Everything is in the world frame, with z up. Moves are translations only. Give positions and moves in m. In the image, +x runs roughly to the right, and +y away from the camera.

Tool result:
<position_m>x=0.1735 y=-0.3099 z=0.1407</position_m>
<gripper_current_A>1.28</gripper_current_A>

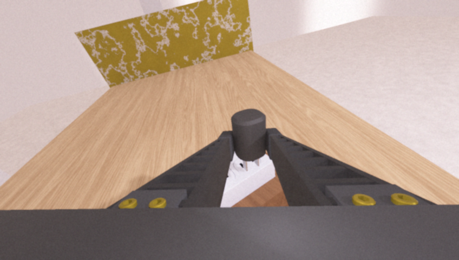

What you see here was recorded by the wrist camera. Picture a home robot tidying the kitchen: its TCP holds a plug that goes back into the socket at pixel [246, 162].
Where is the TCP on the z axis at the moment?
0.1407 m
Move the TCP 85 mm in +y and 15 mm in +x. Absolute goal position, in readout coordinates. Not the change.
x=0.1885 y=-0.2249 z=0.1407
